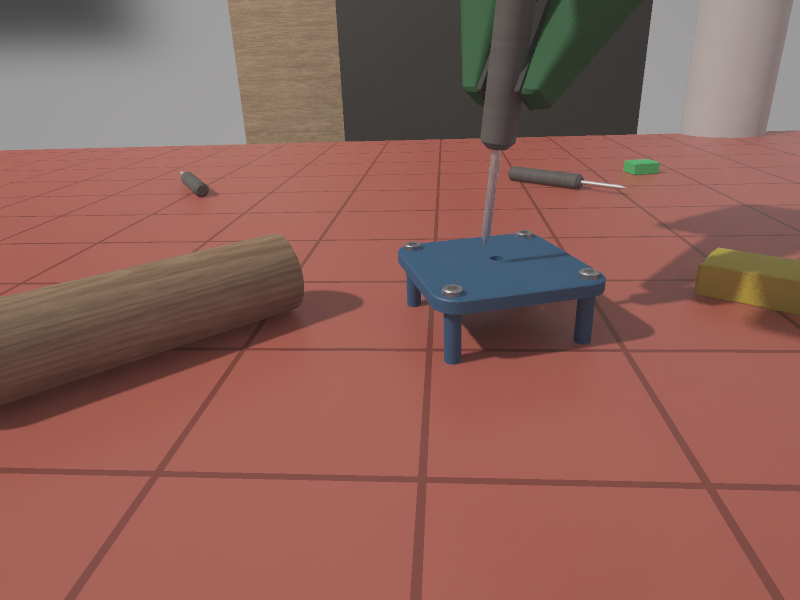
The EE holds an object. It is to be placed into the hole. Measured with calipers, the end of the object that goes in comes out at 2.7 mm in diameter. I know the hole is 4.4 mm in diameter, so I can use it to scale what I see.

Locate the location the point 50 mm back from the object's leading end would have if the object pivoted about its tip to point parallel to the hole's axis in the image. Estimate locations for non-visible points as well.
(488, 69)

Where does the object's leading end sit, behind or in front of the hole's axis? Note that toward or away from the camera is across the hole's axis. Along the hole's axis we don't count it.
in front

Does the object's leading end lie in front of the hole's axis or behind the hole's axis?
in front

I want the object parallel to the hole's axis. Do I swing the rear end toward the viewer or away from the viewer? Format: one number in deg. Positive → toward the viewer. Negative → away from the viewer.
-3.4

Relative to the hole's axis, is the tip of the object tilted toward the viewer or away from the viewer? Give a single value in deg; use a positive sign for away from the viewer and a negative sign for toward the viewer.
3.4

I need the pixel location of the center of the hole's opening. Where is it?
(496, 258)

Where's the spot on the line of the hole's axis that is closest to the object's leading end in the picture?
(497, 239)

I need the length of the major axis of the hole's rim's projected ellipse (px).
14 px

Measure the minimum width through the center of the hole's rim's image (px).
4 px

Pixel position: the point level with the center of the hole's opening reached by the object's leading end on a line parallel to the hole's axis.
(483, 264)

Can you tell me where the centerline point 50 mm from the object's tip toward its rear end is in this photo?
(506, 70)

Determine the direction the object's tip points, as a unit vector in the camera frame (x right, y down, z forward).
[-0.05, 0.89, 0.45]

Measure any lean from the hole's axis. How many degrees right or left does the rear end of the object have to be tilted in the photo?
5.6° left.

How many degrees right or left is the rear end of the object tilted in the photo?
5.6° right.

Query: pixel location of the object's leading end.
(484, 245)

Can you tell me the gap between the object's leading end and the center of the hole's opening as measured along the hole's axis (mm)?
6.1 mm
